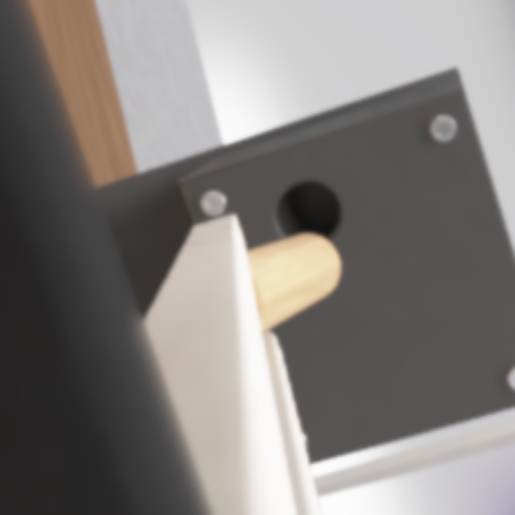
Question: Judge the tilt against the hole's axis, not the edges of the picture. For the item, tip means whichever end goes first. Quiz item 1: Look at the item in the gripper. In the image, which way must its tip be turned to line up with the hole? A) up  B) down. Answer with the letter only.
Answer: A
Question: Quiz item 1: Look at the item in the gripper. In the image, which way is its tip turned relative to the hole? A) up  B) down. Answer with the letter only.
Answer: B
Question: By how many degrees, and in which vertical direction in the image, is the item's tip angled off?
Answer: 4° down
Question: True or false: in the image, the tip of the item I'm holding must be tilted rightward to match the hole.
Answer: False
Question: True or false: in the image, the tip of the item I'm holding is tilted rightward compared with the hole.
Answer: True
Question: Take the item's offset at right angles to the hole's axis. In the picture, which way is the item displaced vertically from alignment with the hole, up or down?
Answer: Down
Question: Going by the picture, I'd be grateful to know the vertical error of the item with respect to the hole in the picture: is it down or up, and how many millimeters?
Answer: Down, 4.4 mm
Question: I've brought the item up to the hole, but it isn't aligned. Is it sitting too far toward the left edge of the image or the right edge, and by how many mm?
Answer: The right edge, 2.1 mm
